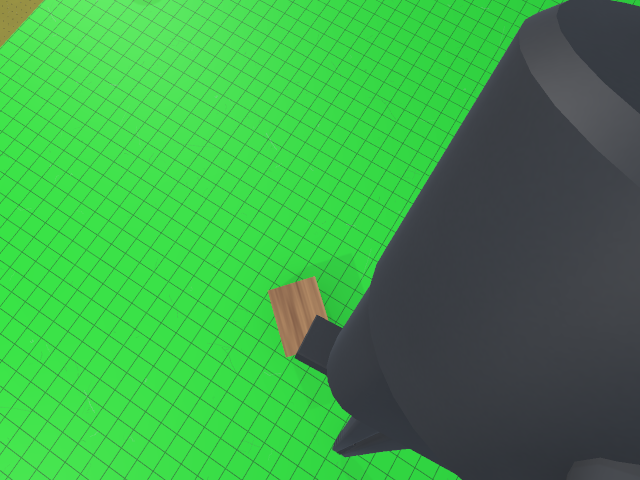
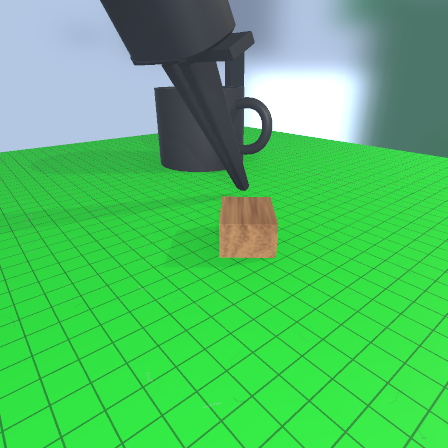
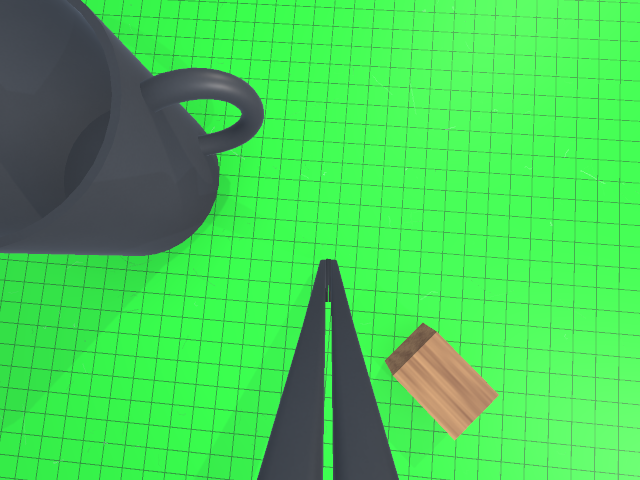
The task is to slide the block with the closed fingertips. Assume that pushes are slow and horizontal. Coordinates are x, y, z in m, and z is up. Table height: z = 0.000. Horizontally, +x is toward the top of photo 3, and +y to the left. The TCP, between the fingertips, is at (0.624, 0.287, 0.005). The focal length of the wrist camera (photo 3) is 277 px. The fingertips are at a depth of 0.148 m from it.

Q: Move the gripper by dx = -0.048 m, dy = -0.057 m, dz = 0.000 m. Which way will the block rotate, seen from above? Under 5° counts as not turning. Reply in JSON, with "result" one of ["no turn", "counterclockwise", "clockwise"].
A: {"result": "clockwise"}
